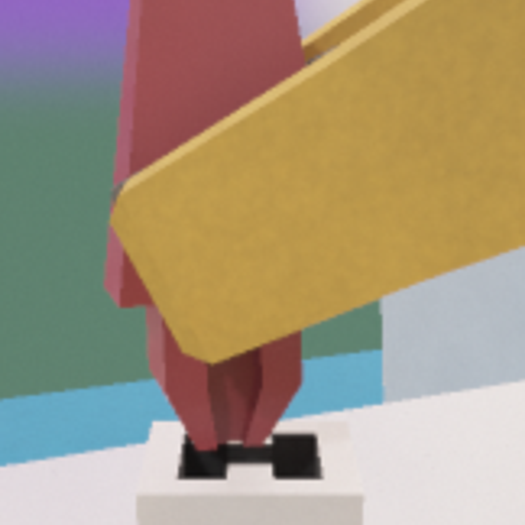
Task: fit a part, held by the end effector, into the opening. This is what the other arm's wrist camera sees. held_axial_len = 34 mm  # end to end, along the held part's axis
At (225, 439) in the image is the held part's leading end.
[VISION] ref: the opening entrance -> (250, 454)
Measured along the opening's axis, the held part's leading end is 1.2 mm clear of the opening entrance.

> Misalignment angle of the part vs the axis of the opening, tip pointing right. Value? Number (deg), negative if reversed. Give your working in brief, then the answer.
Tip at (225, 439)
30 mm back along its center line: (209, 34)
If it were straight, that would be at (222, 33)
The difference has a component of 13.3 px left
At about 14.17 px/mm, that's 13.3 / 14.17 = 0.9 mm
Its tail end leans asin(0.9 / 30) = 2° that way, so its tip points right
Final answer: 2
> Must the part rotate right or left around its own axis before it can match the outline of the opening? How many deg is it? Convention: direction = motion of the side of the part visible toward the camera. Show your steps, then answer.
Across its tip, its midline runs from (192, 442) to (256, 437)
Matched to the opening, that would run from (192, 440) to (257, 438)
So it's rolled about 12° right
Final answer: 12° left
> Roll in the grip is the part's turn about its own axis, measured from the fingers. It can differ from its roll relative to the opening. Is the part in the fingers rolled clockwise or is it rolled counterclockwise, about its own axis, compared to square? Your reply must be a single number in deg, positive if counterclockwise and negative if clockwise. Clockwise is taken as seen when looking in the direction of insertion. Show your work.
Across its tip, its midline runs from (192, 442) to (256, 437)
Square in the fingers, that would run from (192, 440) to (257, 438)
So it's rolled about 12° counterclockwise
Final answer: 12
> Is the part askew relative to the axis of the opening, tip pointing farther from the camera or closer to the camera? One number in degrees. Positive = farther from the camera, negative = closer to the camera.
-5
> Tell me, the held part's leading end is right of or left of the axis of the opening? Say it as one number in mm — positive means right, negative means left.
-1.9
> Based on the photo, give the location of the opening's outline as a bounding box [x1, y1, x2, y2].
[177, 431, 322, 479]
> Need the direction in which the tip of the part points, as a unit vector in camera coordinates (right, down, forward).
[0.03, 0.97, 0.23]
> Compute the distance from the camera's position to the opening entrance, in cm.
9.7 cm
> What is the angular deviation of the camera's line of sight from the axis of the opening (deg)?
70
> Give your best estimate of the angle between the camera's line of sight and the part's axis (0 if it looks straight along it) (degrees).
76
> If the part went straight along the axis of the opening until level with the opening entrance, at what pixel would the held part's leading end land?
(225, 454)
